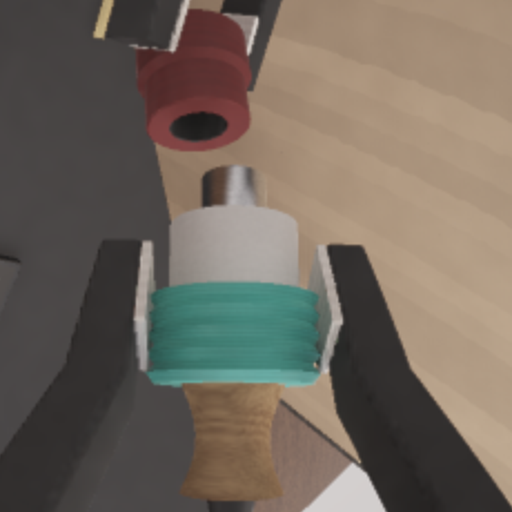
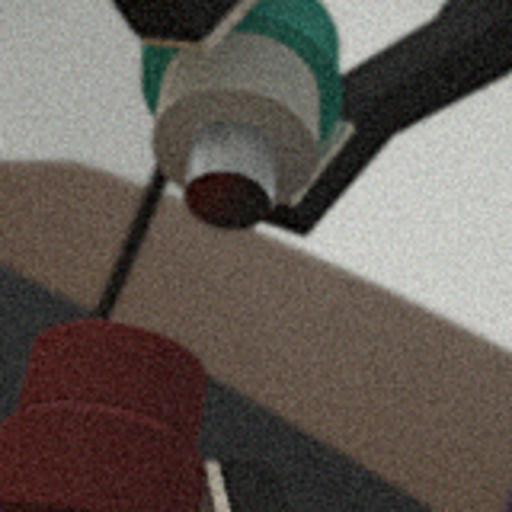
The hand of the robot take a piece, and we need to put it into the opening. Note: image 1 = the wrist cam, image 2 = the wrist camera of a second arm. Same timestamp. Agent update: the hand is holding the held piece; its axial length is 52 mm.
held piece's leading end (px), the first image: (233, 177)
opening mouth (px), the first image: (198, 127)
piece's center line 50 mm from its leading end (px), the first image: (231, 477)
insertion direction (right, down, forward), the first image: [-0.07, -0.97, 0.25]
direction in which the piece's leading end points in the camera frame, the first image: [0.02, -0.98, 0.20]
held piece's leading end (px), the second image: (227, 202)
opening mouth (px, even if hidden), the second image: (119, 362)
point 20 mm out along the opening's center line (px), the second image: (145, 230)
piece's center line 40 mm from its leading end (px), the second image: (248, 20)
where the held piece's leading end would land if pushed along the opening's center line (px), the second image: (208, 336)
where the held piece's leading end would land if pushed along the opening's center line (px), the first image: (222, 88)

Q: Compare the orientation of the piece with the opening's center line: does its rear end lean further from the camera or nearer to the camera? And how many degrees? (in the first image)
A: further, 2 degrees

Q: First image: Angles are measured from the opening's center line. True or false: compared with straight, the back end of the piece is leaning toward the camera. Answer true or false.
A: false

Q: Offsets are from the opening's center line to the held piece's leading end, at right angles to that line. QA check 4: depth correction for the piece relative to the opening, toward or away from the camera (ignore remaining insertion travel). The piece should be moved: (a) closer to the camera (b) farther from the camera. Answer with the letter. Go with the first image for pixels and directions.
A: b

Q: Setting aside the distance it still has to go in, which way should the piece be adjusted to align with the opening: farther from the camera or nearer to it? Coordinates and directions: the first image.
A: Farther

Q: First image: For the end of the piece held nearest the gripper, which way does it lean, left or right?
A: left

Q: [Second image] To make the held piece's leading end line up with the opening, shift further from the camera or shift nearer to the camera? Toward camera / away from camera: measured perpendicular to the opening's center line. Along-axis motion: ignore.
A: further

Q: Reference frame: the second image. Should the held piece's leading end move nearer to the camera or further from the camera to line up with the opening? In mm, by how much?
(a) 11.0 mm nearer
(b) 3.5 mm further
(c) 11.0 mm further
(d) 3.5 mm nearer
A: c
